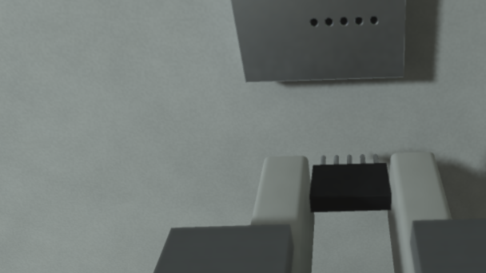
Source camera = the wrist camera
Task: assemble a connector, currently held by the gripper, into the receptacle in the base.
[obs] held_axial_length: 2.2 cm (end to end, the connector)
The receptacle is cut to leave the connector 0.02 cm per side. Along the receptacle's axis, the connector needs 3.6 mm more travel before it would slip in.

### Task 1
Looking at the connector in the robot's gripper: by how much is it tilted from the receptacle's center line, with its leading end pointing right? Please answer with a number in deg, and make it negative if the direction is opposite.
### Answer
-2
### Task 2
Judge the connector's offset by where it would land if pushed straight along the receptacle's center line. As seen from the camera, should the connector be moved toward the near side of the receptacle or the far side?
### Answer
near
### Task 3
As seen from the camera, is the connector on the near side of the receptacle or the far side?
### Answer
far
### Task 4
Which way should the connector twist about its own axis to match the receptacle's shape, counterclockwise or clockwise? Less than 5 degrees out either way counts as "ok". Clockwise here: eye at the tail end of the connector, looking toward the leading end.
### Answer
ok
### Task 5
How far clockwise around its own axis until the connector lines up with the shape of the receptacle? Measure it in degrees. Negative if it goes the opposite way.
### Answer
-1
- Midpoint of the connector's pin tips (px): (349, 156)
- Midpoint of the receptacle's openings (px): (343, 21)
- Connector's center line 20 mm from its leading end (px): (350, 199)
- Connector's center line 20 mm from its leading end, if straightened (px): (347, 199)
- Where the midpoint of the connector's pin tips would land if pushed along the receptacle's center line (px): (349, 150)
